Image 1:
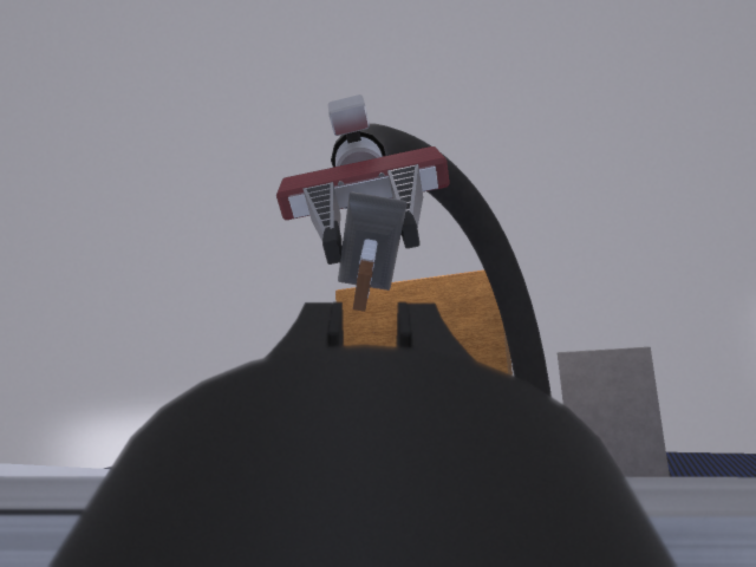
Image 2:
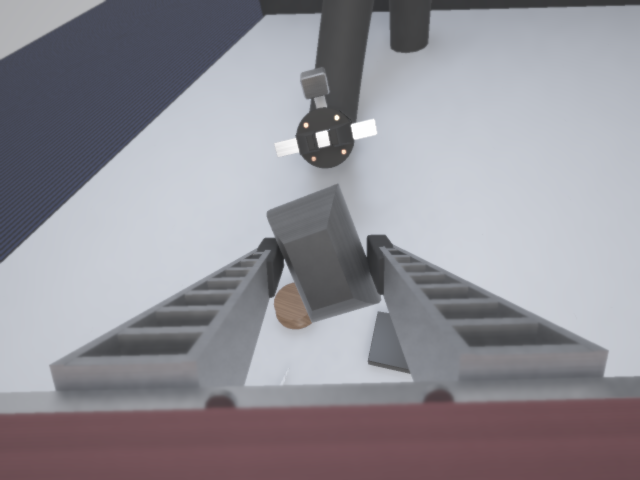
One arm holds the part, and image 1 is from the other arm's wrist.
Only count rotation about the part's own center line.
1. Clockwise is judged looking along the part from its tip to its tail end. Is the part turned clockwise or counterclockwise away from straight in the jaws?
clockwise
